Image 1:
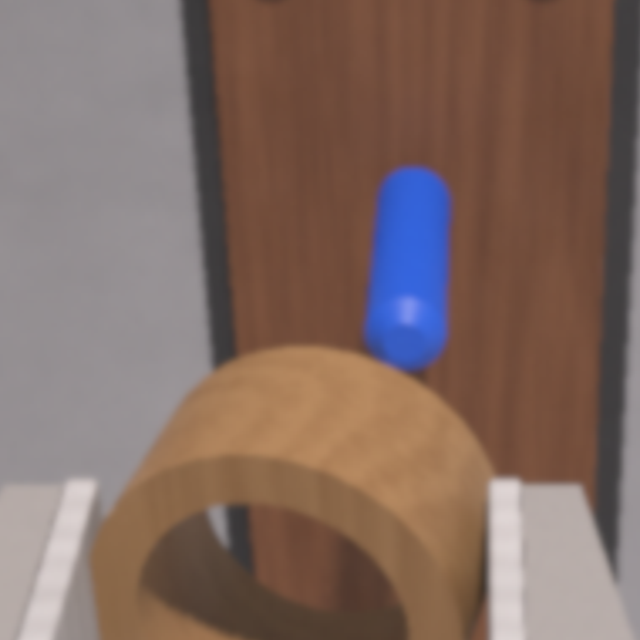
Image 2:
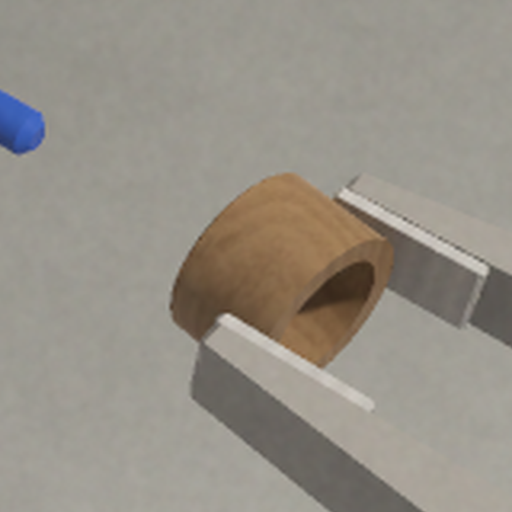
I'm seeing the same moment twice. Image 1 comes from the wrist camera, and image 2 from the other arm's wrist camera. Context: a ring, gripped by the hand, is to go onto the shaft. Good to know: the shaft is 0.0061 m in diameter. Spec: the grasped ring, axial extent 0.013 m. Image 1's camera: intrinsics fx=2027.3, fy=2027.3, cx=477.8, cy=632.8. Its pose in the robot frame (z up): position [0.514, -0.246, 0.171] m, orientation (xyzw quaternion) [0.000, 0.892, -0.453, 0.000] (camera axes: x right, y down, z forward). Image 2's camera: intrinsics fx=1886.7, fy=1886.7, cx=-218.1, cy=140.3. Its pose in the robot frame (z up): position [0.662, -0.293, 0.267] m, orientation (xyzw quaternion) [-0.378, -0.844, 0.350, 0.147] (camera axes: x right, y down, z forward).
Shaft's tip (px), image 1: [404, 343]
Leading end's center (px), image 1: [329, 505]
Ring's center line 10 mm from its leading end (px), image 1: [286, 594]
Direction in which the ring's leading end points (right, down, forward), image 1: [0.19, -0.57, 0.80]
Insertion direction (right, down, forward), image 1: [0.00, -0.59, 0.81]
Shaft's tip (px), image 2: [37, 139]
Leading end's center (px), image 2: [238, 250]
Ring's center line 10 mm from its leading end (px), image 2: [304, 303]
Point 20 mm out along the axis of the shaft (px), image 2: [171, 217]
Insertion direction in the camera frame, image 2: [-0.74, -0.47, 0.48]
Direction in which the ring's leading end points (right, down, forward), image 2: [-0.60, -0.55, 0.58]
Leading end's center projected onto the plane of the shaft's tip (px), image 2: [22, 125]
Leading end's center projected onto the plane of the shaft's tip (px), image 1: [353, 281]

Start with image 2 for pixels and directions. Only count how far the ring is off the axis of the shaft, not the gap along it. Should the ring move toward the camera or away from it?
away

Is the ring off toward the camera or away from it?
toward

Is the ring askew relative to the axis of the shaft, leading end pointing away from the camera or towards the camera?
Away

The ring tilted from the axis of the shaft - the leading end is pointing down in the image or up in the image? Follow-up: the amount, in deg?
Up, 8°
